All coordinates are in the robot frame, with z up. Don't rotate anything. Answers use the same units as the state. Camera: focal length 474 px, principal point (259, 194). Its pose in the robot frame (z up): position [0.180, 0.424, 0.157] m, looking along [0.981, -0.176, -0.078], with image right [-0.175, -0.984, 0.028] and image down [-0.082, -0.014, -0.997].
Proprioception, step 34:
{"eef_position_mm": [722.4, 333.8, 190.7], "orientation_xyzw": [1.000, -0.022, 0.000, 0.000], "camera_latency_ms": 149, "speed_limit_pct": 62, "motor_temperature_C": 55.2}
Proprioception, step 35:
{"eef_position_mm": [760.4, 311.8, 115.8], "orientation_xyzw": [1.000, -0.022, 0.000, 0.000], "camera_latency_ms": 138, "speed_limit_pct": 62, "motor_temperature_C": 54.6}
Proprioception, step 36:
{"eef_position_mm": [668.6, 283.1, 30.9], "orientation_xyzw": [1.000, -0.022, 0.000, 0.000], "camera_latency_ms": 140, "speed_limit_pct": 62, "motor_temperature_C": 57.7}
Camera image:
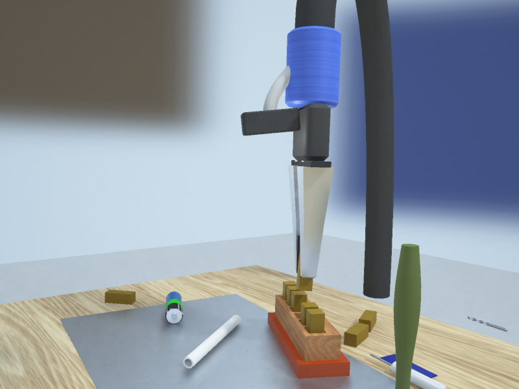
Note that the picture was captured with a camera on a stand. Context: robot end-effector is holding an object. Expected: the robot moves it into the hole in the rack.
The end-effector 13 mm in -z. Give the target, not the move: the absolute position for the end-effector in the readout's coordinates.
[668.6, 283.1, 17.9]

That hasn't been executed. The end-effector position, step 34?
[722.4, 333.8, 190.7]
